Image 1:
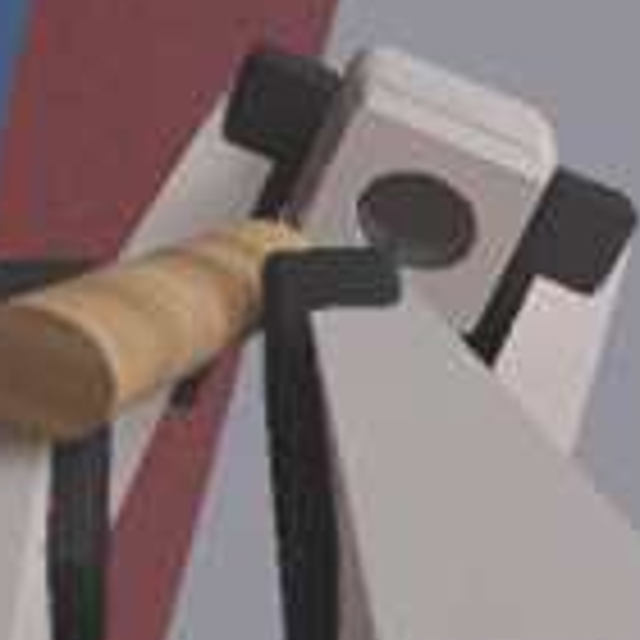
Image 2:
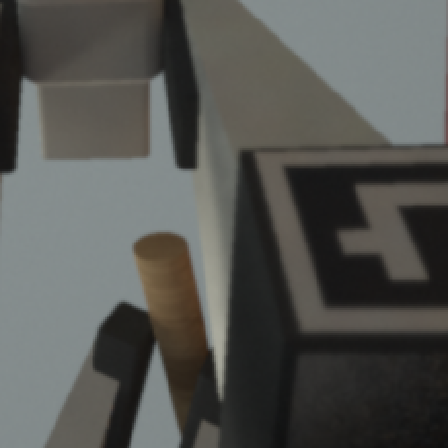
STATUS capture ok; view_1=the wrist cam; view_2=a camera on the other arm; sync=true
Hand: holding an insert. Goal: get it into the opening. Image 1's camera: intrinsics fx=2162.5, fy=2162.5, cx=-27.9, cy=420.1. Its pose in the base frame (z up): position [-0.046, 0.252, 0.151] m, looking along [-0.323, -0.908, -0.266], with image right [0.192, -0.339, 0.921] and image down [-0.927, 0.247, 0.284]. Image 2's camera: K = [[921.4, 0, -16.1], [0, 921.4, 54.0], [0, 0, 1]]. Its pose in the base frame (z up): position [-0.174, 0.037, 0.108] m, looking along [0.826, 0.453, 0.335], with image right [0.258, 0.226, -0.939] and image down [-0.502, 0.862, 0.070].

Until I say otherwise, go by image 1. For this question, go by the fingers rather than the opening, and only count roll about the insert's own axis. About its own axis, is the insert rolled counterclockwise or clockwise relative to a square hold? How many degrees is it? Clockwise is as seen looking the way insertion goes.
clockwise, 20°

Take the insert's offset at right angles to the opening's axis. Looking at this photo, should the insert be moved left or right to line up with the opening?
It should be moved right.

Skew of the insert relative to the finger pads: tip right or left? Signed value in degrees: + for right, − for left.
+14

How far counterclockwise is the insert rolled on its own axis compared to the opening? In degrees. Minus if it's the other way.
+6

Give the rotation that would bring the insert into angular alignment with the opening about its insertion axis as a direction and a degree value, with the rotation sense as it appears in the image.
clockwise 6 deg

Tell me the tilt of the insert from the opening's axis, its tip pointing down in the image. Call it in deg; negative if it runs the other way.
+7

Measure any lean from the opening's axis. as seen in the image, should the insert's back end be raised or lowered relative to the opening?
it should be lowered.
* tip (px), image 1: (265, 267)
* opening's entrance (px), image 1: (415, 221)
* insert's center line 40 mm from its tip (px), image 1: (76, 352)
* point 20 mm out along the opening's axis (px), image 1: (410, 288)
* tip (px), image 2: (160, 246)
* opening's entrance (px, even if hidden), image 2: (94, 132)
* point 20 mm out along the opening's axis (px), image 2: (99, 247)
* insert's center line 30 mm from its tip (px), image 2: (192, 384)
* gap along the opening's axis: 17.2 mm
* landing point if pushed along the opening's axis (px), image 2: (160, 144)
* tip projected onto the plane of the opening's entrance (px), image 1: (285, 213)
